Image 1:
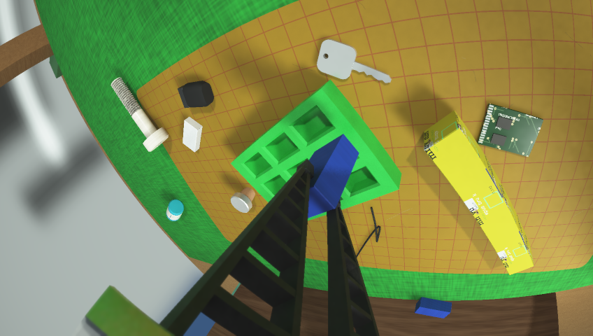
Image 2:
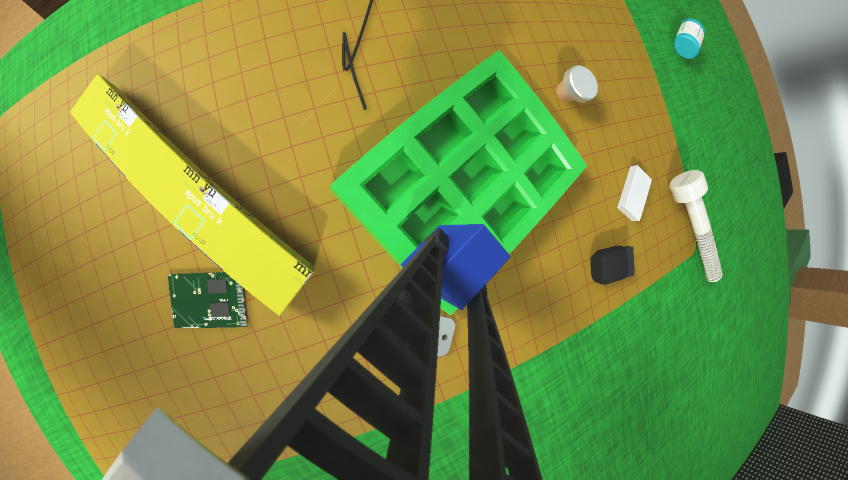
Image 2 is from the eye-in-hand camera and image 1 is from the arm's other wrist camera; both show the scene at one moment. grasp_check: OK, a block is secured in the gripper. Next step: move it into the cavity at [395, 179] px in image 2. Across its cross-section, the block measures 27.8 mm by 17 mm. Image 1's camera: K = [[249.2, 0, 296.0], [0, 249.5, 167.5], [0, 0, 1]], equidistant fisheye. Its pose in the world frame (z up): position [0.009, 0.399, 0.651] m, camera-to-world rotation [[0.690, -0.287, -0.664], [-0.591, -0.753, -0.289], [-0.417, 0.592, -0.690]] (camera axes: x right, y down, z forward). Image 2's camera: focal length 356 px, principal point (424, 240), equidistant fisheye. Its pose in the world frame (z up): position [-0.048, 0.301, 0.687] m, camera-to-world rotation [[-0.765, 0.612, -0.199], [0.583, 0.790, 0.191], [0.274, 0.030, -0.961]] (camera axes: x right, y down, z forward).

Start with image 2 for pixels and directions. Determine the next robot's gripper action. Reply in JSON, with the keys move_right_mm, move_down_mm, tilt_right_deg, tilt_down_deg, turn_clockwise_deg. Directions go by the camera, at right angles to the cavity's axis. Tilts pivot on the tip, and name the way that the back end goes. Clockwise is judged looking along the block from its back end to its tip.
{"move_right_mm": -13.9, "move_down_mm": -40.6, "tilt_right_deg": 0, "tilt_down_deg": 0, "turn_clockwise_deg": 1}
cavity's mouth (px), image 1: (356, 182)
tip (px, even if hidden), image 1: (336, 151)
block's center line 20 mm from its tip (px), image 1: (326, 169)
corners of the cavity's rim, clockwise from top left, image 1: (337, 180), (364, 167), (377, 184), (350, 195)
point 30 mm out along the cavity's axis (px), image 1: (347, 207)
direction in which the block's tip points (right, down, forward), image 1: [0.42, -0.59, 0.69]
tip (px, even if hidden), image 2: (431, 256)
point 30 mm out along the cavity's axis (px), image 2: (408, 171)
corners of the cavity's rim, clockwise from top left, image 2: (364, 184), (404, 150), (426, 175), (387, 210)
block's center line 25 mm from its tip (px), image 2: (447, 260)
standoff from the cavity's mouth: 19.9 mm
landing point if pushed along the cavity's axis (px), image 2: (420, 253)
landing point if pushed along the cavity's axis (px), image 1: (344, 137)
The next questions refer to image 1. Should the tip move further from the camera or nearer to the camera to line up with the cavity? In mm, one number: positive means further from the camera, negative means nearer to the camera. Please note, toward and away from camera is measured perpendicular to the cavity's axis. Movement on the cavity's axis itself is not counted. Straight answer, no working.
35.9
